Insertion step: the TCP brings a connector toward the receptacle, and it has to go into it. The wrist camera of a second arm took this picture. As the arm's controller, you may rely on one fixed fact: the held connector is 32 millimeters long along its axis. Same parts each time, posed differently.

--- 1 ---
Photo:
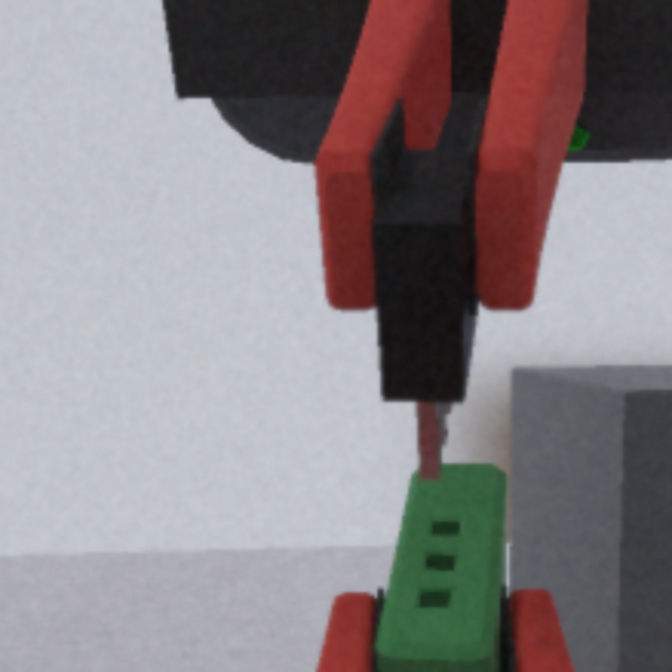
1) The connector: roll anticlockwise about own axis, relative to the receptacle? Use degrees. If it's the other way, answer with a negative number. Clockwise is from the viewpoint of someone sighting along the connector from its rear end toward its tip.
0
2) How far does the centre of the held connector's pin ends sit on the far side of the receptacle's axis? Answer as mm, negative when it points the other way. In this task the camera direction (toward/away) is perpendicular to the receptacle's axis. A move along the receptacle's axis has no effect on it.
0.0
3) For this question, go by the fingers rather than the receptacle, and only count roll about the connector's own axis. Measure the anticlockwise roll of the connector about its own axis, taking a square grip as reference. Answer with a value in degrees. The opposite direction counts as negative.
0
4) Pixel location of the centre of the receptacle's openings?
(440, 559)
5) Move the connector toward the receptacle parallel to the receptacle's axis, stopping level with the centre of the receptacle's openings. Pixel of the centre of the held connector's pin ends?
(440, 559)
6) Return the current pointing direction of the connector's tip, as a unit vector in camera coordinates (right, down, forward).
[0.04, 0.83, 0.56]

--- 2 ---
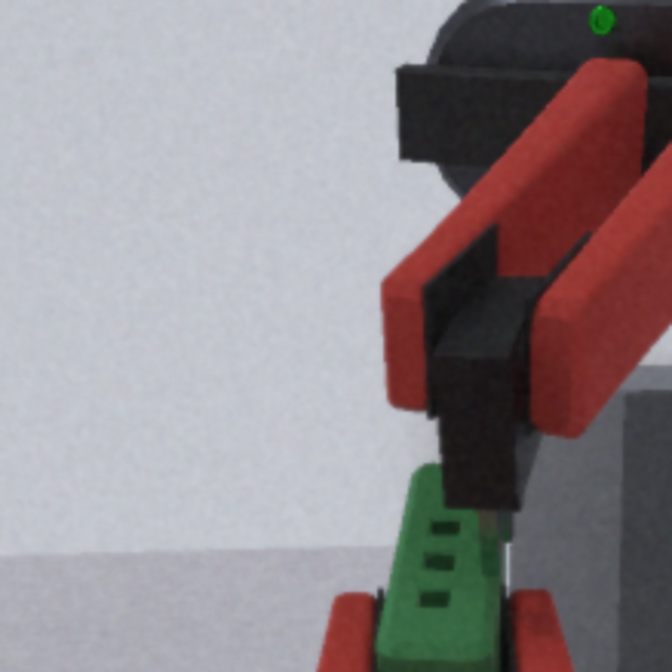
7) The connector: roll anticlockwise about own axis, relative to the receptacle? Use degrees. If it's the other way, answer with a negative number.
-8
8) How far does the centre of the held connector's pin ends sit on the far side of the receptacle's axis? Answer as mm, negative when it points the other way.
4.4
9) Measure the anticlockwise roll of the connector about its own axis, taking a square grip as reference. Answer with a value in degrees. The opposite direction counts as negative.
10
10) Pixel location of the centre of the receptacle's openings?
(440, 559)
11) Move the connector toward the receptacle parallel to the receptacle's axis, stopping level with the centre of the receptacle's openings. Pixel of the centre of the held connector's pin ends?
(503, 539)
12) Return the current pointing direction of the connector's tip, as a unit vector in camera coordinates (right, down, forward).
[0.09, 0.84, 0.53]

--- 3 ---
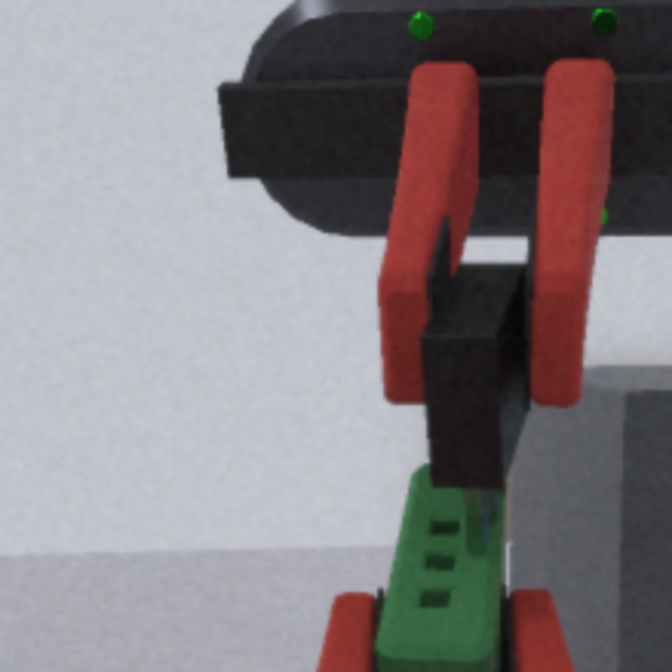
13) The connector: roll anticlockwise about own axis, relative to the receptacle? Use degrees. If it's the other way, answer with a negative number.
-6
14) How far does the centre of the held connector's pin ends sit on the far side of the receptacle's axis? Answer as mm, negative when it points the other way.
9.0
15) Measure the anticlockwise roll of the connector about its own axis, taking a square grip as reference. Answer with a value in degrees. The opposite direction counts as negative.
-6
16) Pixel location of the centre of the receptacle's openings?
(440, 559)
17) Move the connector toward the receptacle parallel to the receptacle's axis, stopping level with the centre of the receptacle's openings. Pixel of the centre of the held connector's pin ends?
(488, 521)
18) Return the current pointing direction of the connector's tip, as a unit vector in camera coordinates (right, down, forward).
[0.08, 0.85, 0.53]

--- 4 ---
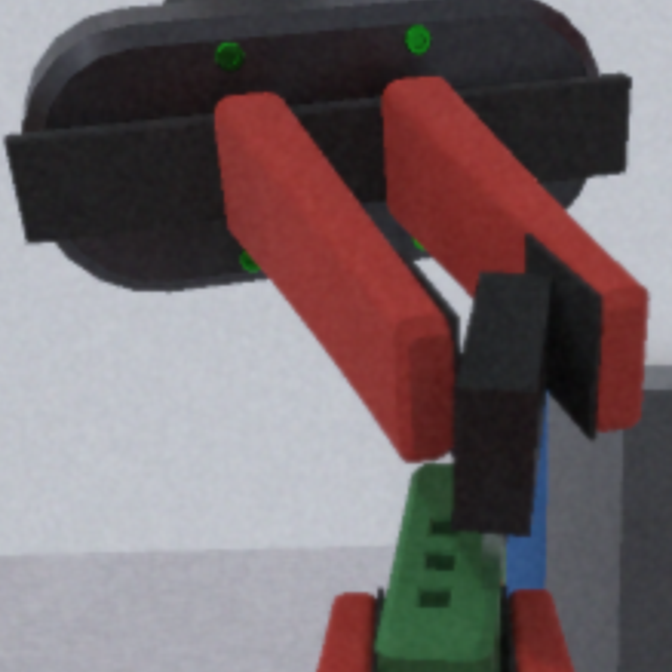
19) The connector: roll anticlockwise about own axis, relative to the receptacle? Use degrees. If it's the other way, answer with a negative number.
-3
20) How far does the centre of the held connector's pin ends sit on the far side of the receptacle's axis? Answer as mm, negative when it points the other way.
0.3
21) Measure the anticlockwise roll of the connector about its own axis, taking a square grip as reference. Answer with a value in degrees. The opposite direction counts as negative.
-24
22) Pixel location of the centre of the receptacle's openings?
(440, 559)
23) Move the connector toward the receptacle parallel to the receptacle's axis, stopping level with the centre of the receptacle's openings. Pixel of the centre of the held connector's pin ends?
(497, 557)
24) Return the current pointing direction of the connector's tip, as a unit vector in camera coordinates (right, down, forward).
[0.02, 0.75, 0.66]

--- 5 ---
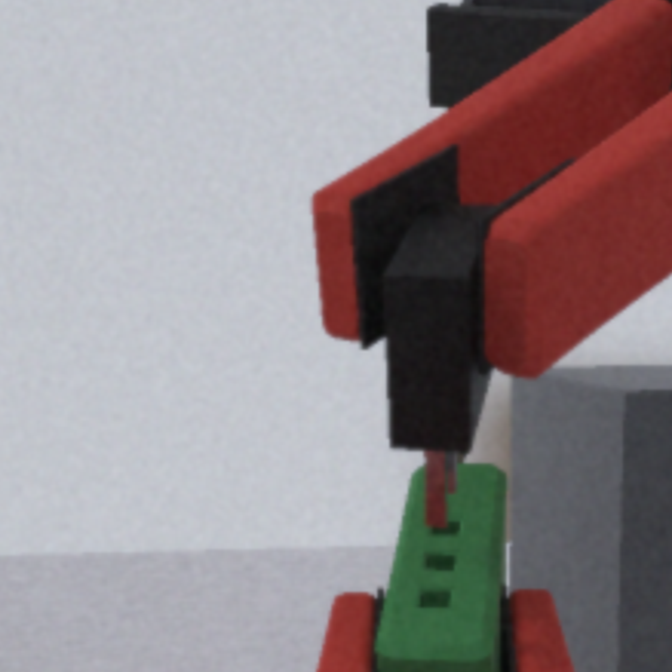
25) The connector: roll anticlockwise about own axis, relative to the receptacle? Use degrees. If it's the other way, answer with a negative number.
-3
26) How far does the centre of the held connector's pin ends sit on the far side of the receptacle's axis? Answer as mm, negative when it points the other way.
-1.5
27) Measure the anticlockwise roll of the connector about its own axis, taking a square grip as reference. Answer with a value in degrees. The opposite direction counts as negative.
21
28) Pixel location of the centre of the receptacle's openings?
(440, 559)
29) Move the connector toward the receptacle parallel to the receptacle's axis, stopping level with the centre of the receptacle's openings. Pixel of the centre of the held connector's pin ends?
(449, 566)
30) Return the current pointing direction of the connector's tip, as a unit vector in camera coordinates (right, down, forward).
[0.03, 0.85, 0.53]

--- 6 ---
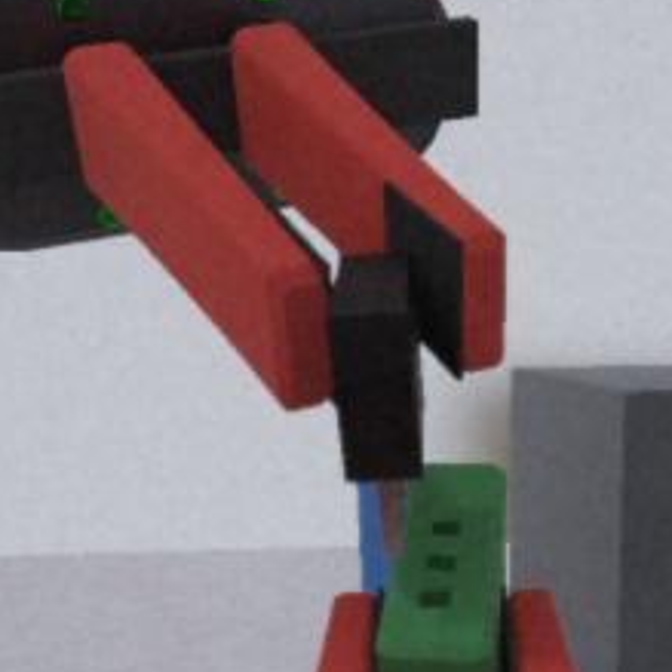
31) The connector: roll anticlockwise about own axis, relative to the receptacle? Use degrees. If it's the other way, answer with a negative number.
6
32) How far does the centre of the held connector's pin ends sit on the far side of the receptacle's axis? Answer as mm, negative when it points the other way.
1.1
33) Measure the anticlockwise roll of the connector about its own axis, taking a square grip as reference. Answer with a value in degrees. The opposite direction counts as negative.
-23
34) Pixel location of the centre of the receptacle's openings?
(440, 559)
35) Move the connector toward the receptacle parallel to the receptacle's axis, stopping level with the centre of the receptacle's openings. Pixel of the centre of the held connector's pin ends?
(398, 557)
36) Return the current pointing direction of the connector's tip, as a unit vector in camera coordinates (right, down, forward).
[0.08, 0.88, 0.47]

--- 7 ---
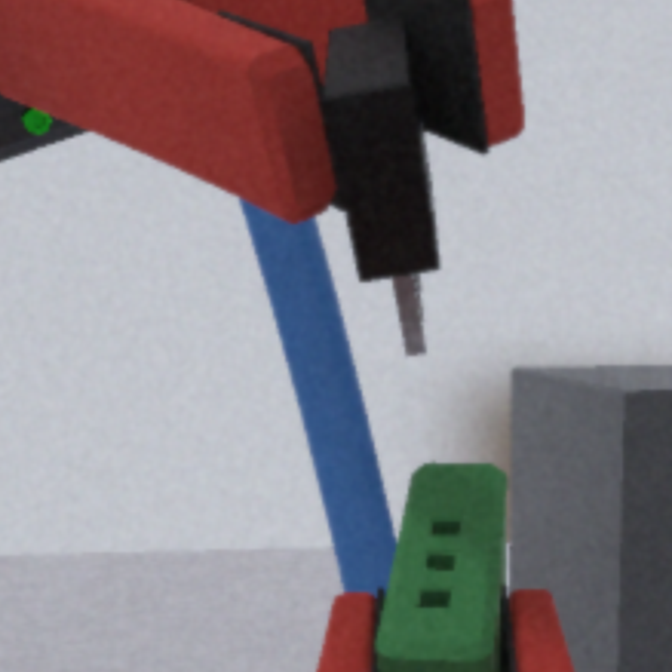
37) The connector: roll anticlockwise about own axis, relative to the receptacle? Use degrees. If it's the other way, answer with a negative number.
7
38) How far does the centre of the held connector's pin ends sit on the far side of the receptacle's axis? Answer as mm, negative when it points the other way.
9.5
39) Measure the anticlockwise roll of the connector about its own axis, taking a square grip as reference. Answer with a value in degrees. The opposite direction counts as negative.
-30
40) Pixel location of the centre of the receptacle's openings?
(440, 559)
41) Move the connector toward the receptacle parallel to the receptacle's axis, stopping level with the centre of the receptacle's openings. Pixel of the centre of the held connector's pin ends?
(423, 520)
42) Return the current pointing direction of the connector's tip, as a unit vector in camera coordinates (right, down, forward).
[0.16, 0.77, 0.61]

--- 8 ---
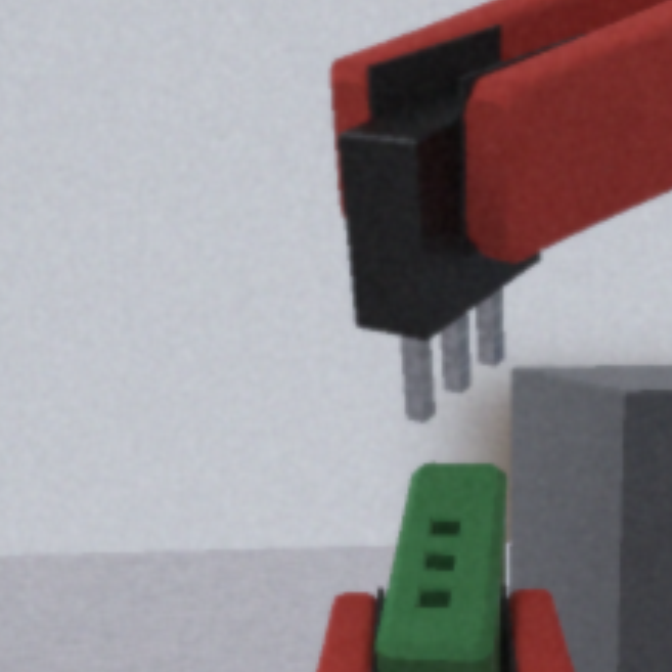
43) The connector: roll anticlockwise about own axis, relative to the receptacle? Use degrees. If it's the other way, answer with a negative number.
-26
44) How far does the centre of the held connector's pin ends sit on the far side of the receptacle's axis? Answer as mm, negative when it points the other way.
-2.1
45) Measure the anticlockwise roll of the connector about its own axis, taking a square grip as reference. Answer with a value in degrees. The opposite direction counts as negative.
5
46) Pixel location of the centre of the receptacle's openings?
(440, 559)
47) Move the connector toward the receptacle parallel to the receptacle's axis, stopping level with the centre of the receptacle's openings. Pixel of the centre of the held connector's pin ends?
(461, 568)
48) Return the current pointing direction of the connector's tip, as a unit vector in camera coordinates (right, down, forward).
[0.07, 0.83, 0.55]
